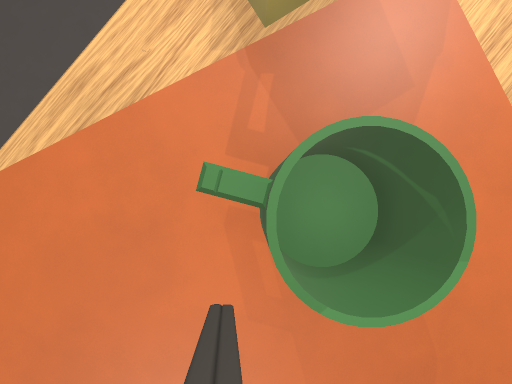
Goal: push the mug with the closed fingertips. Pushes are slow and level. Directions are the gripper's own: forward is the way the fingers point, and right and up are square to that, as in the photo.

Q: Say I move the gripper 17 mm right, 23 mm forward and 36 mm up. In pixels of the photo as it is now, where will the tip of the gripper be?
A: (269, 204)

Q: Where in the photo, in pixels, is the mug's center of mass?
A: (324, 210)

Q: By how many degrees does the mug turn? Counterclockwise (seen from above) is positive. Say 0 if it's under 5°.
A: -15

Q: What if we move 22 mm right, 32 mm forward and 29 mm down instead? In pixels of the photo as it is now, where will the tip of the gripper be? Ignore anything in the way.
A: (272, 301)

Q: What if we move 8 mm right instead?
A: (244, 316)

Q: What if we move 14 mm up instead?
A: (221, 289)

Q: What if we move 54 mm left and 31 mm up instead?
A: (58, 253)

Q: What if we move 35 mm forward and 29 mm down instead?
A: (229, 296)

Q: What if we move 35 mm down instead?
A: (224, 368)

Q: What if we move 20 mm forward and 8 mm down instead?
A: (226, 290)
